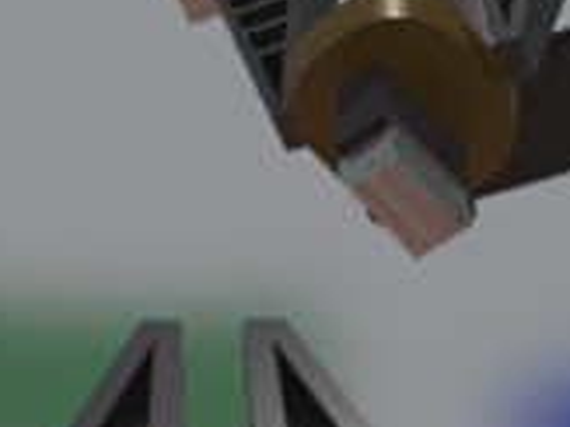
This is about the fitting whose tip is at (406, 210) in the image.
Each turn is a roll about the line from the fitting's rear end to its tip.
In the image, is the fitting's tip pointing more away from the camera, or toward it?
Toward

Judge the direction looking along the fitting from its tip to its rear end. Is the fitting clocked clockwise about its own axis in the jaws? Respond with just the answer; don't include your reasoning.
No

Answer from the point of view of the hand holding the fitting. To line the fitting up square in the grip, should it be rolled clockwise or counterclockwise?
Counterclockwise

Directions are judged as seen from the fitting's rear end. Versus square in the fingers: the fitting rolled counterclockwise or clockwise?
Clockwise

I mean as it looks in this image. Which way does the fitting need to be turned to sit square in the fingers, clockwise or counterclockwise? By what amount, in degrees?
20° clockwise
